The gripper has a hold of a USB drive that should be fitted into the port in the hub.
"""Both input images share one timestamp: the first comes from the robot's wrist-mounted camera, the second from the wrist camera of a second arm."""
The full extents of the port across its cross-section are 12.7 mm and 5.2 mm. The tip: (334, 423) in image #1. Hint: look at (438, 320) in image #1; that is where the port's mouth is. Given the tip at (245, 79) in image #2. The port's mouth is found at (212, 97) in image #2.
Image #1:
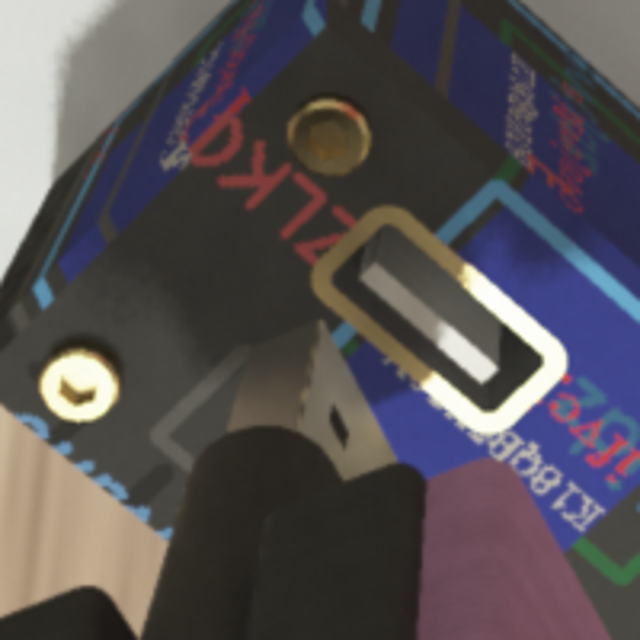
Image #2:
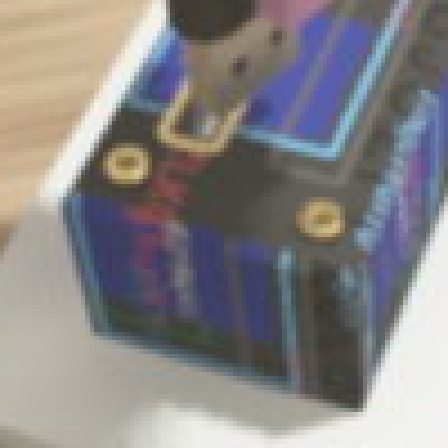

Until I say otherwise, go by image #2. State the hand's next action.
Roll the USB drive 22° anticlockwise, as seen from its back end. Shift the USB drive 4 mm to the left and 4 mm further from the camera. Then push it straight in.
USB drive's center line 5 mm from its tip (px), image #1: (323, 476)
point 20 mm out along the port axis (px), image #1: (412, 532)
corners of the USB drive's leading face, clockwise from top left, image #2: (188, 101), (269, 36), (301, 57), (220, 123)
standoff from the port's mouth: 7 mm
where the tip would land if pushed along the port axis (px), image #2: (250, 124)
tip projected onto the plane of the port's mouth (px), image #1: (347, 355)
